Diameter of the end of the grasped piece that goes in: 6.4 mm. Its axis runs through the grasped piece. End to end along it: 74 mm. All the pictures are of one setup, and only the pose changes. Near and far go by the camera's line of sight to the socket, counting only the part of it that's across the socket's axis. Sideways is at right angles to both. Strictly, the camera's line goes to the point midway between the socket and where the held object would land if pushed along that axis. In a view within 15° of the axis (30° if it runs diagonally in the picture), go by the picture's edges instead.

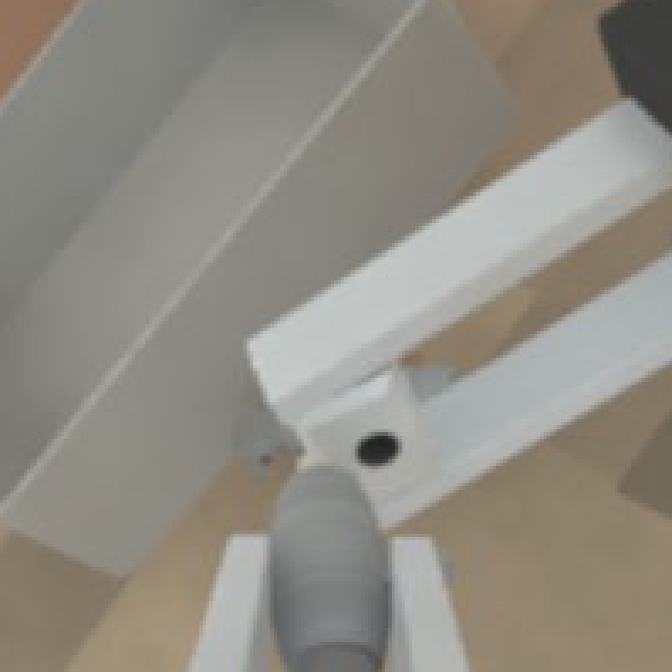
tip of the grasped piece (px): x=319, y=462

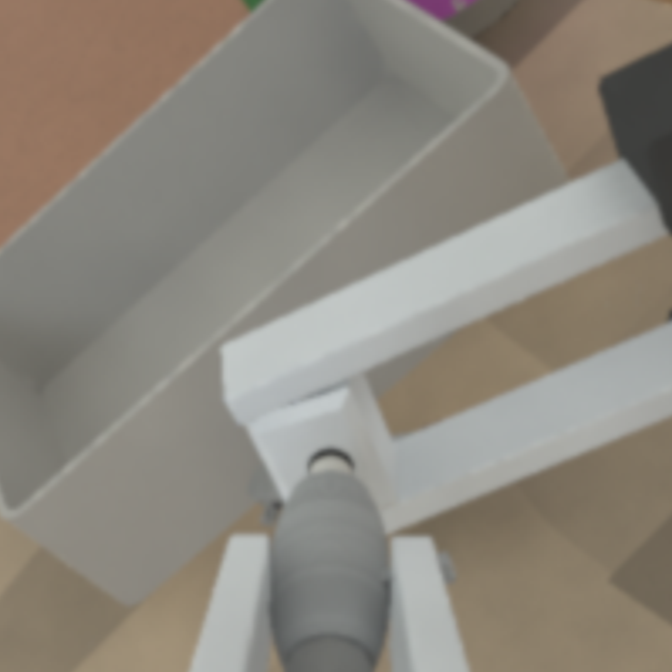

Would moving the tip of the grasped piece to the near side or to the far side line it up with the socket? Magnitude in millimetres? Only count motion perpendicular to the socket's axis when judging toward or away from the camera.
0 mm
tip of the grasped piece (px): x=330, y=472

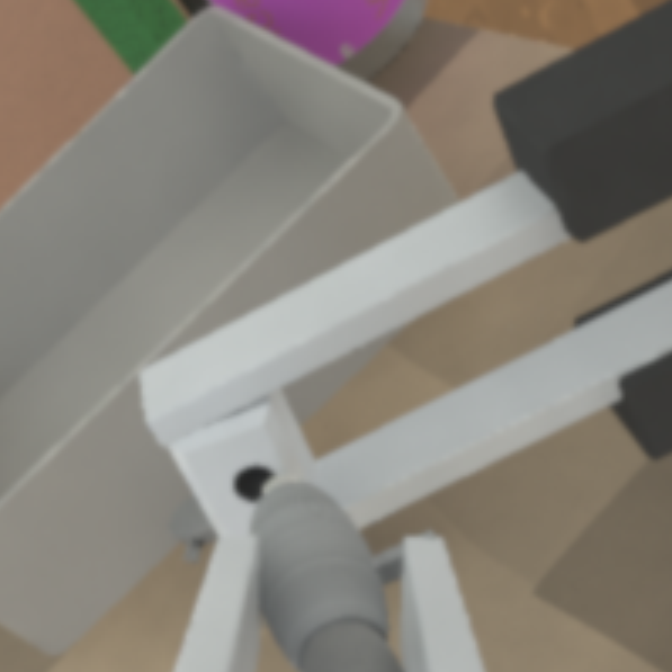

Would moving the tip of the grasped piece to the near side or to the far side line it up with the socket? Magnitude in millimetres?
1 mm to the near side
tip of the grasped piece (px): x=282, y=491

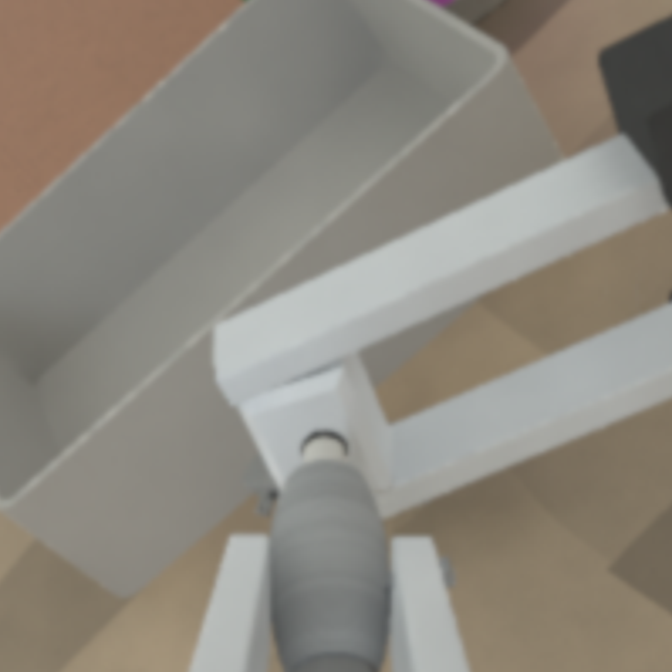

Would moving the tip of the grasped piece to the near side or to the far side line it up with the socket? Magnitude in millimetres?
0 mm
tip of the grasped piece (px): x=324, y=451

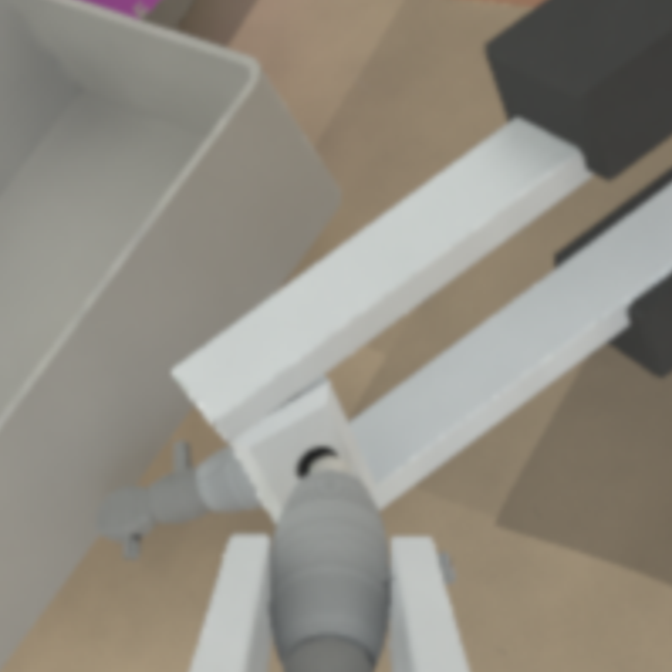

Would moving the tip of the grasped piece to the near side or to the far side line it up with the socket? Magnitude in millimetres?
2 mm to the near side
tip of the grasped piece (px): x=330, y=472

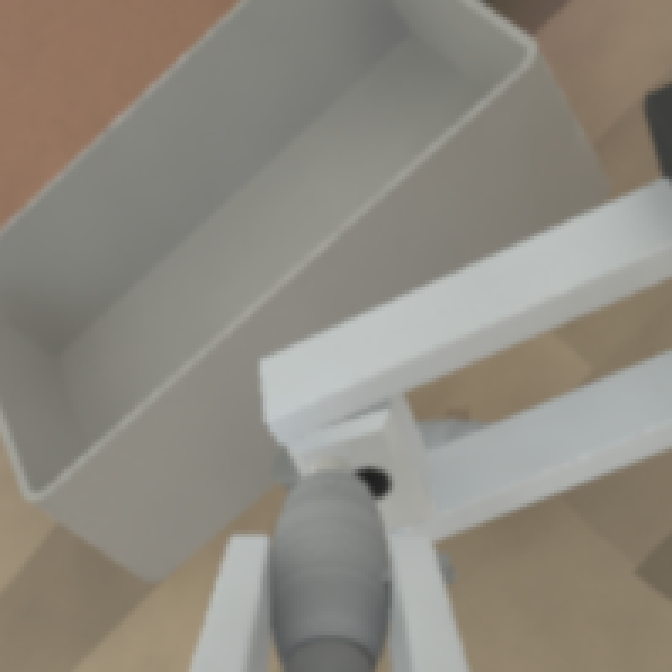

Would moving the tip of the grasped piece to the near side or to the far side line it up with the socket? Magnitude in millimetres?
3 mm to the far side
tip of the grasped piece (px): x=331, y=470

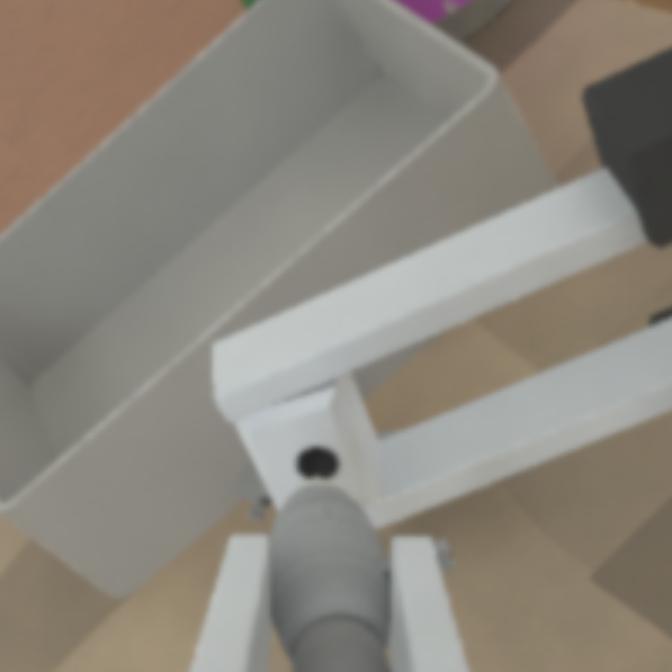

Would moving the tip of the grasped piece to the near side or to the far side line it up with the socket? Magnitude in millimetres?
2 mm to the near side
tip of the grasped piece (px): x=315, y=495
